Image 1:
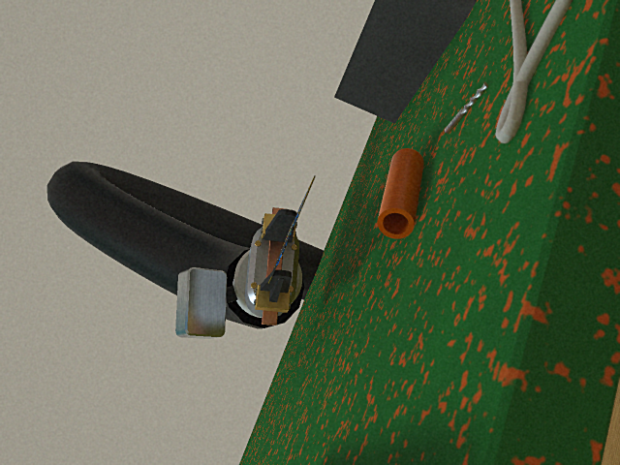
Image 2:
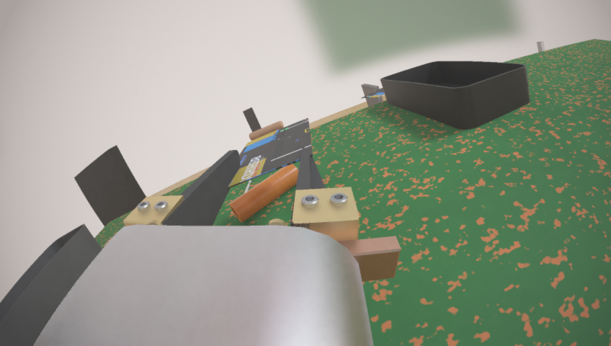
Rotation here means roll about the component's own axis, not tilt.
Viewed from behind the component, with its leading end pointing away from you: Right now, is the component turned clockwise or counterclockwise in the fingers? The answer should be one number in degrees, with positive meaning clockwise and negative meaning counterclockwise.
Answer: -17

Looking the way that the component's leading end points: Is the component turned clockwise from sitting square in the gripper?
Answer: no

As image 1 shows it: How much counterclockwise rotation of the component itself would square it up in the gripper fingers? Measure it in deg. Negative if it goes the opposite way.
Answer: 17

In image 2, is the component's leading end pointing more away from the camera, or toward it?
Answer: away

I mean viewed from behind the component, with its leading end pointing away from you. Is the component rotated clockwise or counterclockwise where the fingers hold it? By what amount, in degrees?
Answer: counterclockwise, 17 degrees
